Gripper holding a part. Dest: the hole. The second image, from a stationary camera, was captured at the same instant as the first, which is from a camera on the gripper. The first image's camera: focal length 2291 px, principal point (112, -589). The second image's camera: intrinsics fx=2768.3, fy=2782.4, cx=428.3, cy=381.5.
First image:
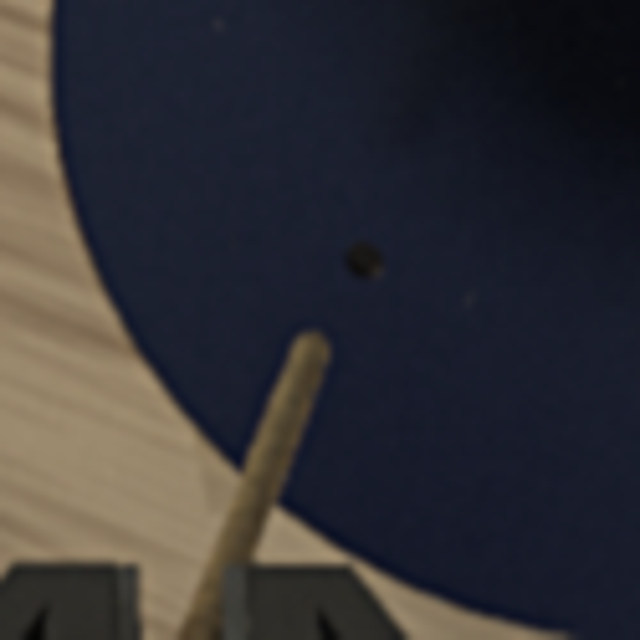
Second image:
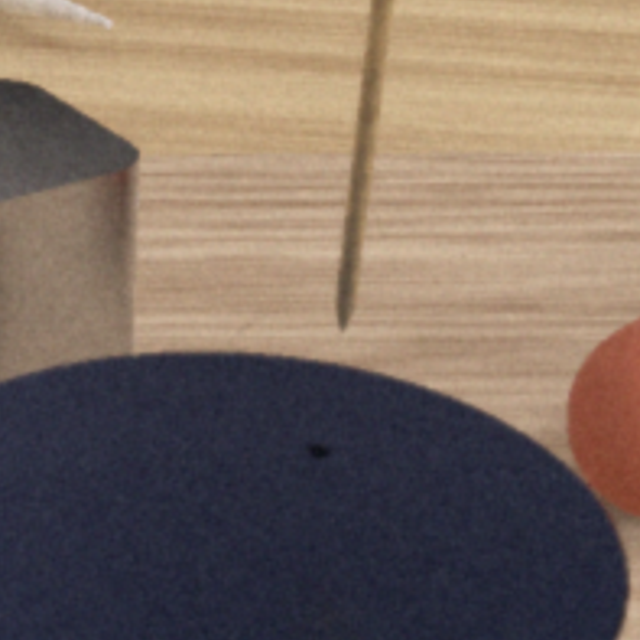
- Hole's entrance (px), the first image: (364, 260)
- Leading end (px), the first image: (317, 335)
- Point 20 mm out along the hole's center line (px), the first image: (304, 432)
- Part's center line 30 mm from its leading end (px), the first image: (230, 562)
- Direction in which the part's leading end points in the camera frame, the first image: [0.22, 0.06, 0.97]
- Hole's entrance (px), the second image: (318, 451)
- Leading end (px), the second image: (341, 332)
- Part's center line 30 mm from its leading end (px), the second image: (378, 36)
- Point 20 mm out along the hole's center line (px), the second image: (332, 250)
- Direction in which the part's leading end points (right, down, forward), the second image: [-0.12, 0.78, 0.62]
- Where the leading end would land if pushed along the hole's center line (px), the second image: (332, 458)
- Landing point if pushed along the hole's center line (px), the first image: (354, 233)
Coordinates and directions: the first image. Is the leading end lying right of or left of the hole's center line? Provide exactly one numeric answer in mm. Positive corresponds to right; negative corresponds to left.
-1
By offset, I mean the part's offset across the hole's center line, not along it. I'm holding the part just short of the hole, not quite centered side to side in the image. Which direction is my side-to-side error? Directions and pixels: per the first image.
Leftward.
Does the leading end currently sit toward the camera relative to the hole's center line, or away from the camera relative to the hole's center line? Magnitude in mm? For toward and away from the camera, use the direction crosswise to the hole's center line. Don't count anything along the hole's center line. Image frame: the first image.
Toward, 1 mm
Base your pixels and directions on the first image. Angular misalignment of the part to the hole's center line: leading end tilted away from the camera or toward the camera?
Away
